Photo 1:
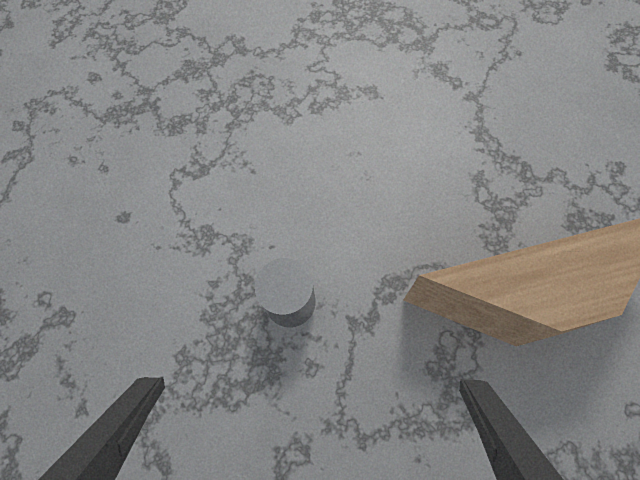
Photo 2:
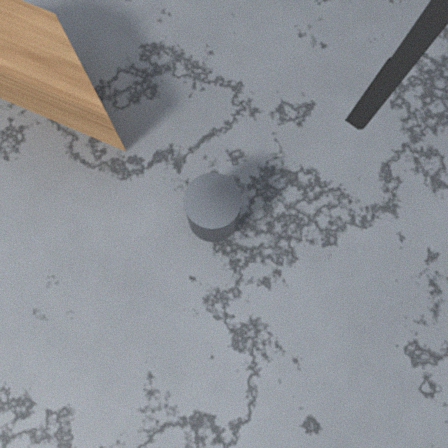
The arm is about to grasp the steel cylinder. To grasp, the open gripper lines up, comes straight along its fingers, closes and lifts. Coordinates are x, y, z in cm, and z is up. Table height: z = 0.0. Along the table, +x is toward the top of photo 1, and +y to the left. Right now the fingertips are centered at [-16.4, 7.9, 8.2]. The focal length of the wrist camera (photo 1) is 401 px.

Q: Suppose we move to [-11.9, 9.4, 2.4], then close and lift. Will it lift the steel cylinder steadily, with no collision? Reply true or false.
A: true

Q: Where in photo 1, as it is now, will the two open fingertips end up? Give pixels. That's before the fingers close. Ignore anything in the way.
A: [195, 290] and [380, 290]

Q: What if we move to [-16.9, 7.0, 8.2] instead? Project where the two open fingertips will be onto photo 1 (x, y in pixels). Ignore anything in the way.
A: [191, 400] and [493, 403]

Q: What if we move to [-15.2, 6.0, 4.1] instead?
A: [253, 357] and [474, 359]
